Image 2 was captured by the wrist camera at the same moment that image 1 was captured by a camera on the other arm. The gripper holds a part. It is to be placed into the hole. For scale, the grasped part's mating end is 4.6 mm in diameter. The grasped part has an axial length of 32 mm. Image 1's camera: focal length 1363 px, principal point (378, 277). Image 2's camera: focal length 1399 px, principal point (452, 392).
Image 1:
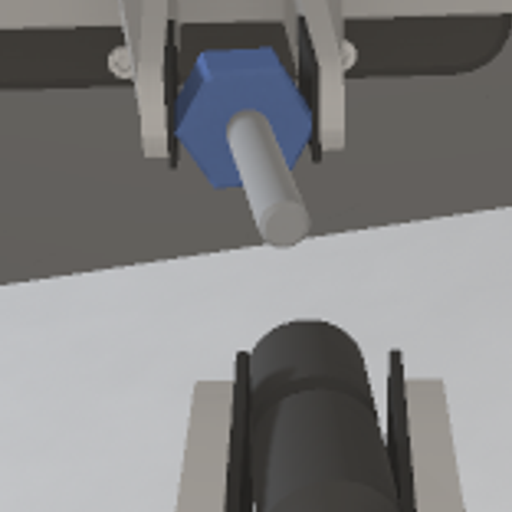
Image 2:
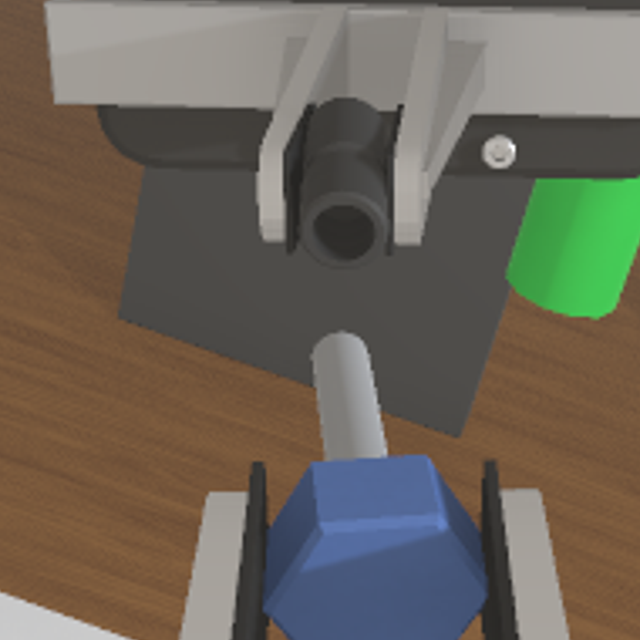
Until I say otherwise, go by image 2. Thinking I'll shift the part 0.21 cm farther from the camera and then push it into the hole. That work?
Not yet. Swing the part's tail end 6 degrees left and 4 degrees farther from the camera, pivoting on its leading end. Then make that move, and slide it straight in.
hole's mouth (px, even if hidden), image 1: (305, 371)
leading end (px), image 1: (285, 227)
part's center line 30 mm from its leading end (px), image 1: (240, 111)
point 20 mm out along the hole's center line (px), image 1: (289, 265)
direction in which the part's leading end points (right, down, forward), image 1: [0.22, 0.45, -0.87]
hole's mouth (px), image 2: (343, 233)
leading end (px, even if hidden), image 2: (339, 353)
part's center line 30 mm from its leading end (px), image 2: (378, 588)
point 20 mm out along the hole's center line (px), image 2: (340, 348)
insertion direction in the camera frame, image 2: [-0.05, -0.58, 0.81]
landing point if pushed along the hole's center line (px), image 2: (343, 214)
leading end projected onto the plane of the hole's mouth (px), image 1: (303, 345)
